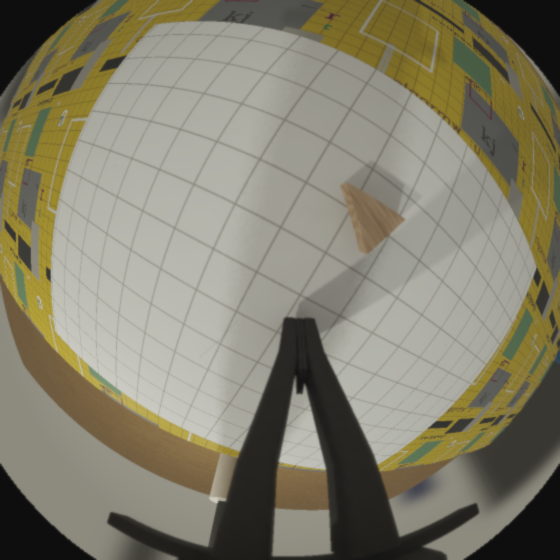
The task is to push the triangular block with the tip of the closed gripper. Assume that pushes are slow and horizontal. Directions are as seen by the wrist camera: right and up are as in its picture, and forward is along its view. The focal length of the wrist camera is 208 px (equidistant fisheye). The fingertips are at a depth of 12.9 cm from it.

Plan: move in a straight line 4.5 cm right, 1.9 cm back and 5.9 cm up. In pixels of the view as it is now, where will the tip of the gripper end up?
(377, 233)

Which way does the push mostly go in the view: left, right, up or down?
up

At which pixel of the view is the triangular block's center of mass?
(370, 218)

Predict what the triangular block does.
It slides, and turns counterclockwise by about 45° (seen from above).
